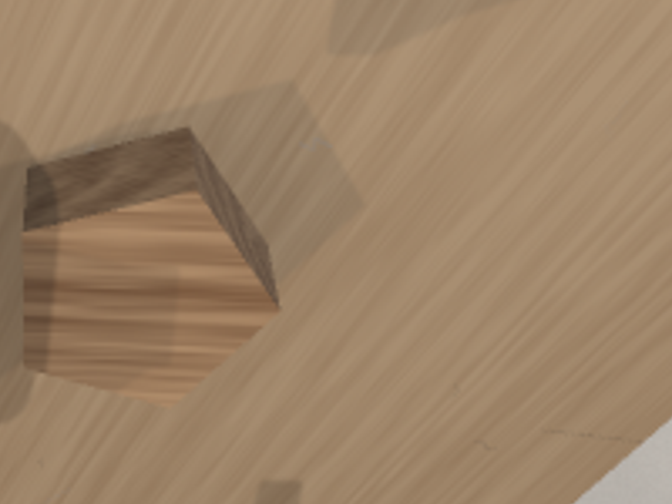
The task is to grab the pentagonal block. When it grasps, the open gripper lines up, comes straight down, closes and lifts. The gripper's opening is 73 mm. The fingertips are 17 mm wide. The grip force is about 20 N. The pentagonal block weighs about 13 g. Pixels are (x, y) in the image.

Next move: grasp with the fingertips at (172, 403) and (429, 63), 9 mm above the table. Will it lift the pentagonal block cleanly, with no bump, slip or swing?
Yes
